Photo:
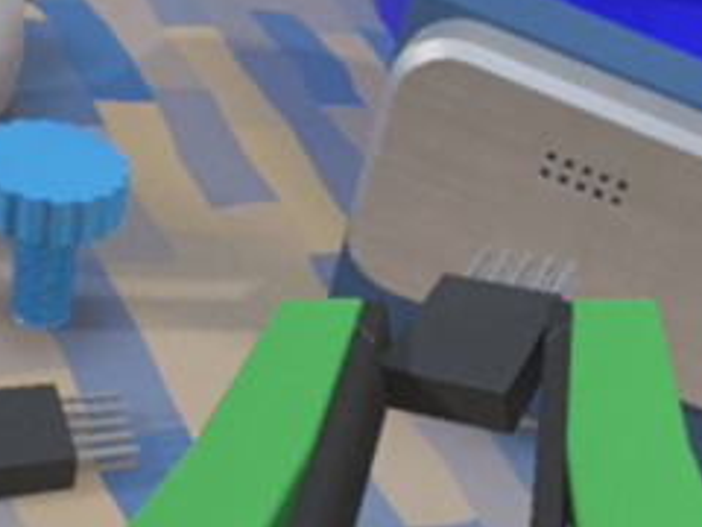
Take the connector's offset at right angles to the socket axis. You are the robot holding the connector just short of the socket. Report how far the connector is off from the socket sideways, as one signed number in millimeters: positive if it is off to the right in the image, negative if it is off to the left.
-3.2 mm
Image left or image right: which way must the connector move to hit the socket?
Image right
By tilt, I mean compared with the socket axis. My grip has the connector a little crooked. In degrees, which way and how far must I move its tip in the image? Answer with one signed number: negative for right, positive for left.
10°
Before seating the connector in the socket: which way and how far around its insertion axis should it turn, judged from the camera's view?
clockwise 21°
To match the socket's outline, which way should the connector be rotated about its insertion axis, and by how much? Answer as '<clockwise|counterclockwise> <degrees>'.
clockwise 21
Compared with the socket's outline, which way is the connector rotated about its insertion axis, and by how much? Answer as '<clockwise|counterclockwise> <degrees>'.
counterclockwise 21
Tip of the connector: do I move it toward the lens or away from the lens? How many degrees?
Away from the lens, 7°
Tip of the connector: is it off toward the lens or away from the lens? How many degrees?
Toward the lens, 7°
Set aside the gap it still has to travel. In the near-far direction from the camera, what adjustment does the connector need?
Move it farther from the camera.
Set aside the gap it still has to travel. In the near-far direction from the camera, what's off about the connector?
It's too near the camera.
